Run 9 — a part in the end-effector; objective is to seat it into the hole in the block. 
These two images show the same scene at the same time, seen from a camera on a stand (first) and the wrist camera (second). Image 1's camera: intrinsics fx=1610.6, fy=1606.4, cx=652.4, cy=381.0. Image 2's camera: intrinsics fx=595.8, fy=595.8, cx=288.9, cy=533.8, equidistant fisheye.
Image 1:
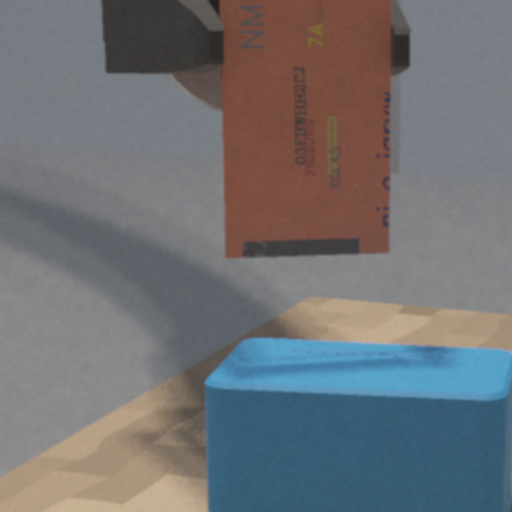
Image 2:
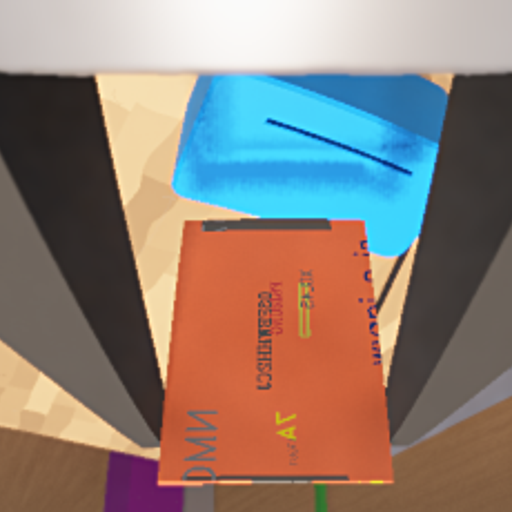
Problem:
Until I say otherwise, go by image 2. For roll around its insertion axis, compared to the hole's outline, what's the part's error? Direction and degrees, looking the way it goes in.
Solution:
Counterclockwise 23°

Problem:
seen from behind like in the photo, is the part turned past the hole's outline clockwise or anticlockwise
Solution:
anticlockwise

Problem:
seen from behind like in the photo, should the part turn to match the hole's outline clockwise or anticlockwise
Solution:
clockwise

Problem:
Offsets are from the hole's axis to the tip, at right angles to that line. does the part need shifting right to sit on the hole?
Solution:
yes

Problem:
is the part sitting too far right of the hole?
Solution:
no
